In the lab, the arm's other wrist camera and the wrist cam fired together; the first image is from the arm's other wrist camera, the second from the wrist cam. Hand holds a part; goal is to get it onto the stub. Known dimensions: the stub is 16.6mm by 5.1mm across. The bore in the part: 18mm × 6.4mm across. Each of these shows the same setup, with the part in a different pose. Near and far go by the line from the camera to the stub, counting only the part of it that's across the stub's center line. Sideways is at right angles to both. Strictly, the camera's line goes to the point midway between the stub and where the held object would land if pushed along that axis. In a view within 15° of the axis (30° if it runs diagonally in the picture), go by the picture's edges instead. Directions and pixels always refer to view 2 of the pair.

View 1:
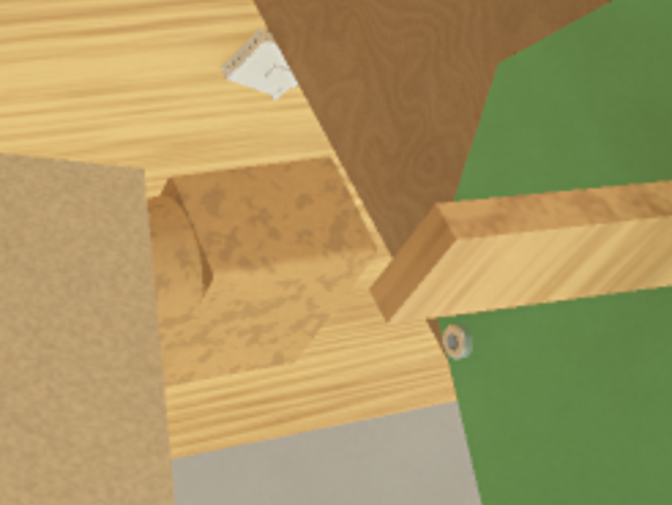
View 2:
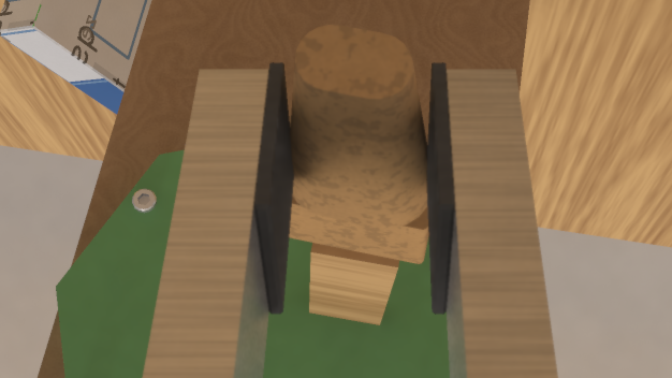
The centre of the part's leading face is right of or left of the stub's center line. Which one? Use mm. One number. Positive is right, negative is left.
0.0
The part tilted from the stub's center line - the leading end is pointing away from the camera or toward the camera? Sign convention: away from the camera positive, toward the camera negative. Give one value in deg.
0
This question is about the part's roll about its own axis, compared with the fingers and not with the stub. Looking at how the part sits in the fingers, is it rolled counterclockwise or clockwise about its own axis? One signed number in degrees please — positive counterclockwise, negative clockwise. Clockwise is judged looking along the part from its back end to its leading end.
-12
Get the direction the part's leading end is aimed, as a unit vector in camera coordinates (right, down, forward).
[0.00, 0.43, 0.90]

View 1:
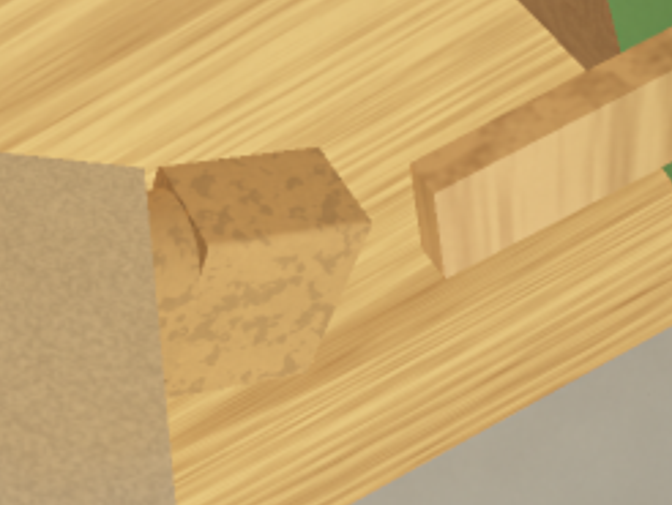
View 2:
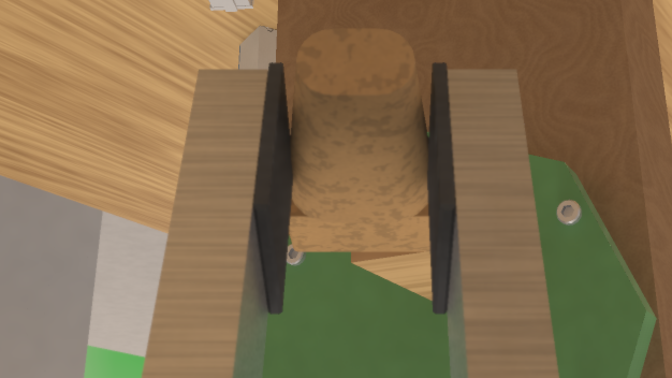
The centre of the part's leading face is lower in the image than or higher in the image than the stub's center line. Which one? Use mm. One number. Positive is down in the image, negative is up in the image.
-2.0
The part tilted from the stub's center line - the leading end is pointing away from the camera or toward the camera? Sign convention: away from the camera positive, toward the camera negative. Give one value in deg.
23
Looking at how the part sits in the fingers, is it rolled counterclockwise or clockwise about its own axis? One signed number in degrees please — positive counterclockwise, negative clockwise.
0
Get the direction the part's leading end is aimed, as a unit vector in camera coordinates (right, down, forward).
[0.00, 0.43, 0.90]

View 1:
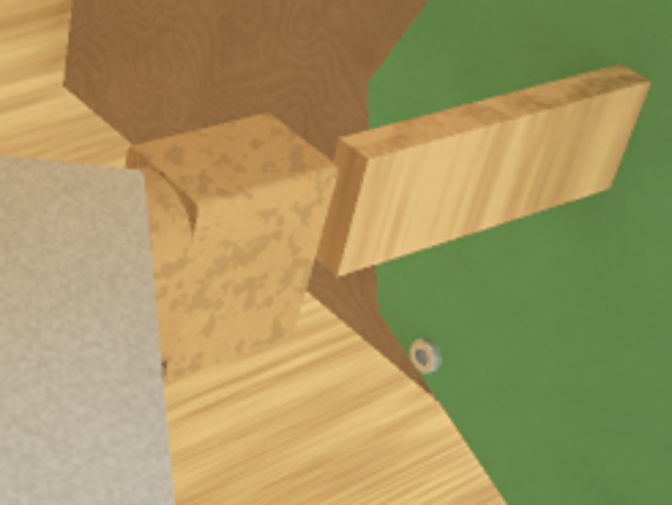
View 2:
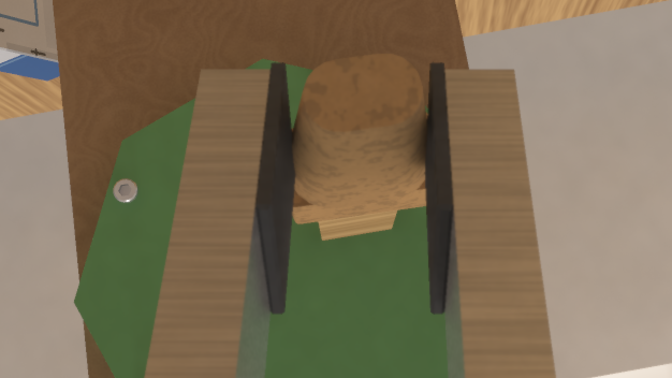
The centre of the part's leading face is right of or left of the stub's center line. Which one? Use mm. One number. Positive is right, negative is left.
0.1
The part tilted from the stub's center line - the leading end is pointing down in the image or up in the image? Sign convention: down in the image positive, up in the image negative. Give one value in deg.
0
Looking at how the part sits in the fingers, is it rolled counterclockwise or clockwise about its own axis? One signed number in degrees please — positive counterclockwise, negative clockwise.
8
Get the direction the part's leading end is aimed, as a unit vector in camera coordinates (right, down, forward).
[-0.03, 0.26, 0.96]

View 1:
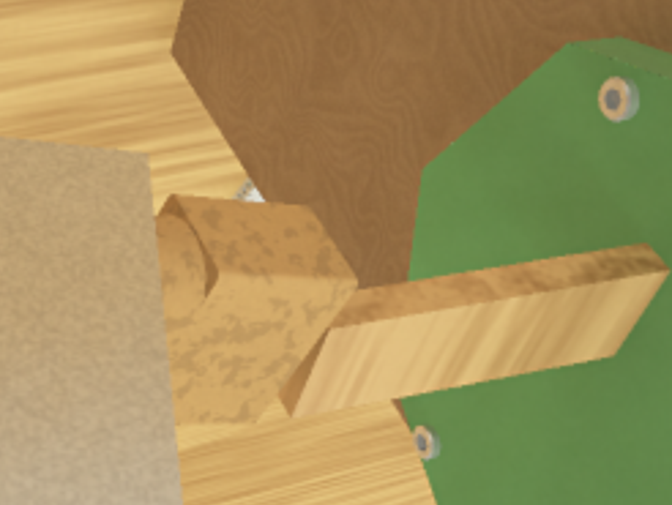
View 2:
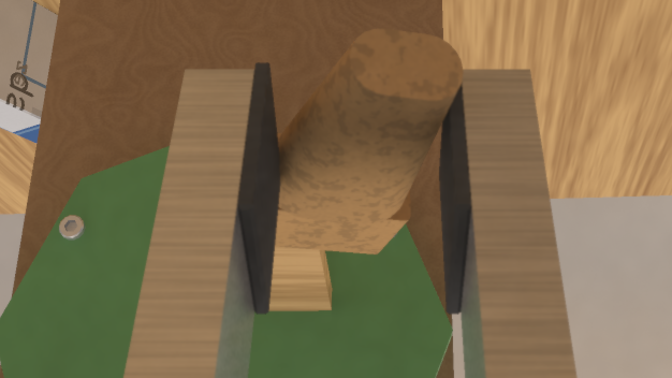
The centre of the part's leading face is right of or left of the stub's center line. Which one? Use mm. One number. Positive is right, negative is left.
7.6
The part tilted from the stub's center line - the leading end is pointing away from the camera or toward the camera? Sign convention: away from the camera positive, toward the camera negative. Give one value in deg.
5
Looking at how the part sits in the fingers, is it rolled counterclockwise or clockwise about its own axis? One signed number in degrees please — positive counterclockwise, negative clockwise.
0
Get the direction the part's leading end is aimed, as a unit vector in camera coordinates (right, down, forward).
[-0.26, 0.42, 0.87]
